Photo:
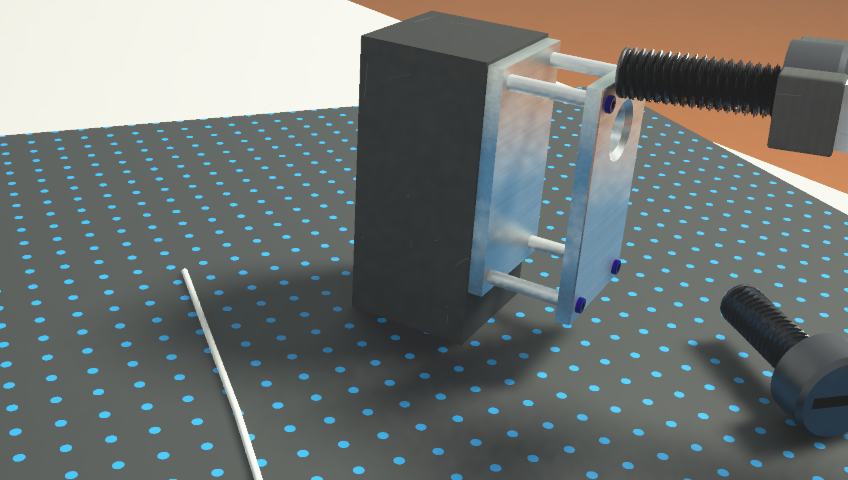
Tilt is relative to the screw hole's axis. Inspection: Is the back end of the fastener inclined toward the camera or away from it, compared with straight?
The back end is inclined 3° away from the camera.
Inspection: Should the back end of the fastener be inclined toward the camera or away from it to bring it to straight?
The back end should be inclined 3° toward the camera.
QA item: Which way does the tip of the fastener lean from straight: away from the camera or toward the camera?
The tip leans 3° toward the camera.
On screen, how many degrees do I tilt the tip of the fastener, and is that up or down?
4°, up
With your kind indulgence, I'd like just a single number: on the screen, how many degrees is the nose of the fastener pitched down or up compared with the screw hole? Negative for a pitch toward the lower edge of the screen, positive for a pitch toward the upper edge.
-4°
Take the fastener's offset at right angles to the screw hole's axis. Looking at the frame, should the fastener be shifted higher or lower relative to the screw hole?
Lower
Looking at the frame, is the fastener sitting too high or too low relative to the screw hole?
Too high
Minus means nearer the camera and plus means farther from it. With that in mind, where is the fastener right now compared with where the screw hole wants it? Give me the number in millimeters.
-17.4 mm
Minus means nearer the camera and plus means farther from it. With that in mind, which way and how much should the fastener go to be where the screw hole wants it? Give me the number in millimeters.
+17.4 mm
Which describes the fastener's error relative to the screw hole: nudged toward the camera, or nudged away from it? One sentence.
It's nudged toward the camera.
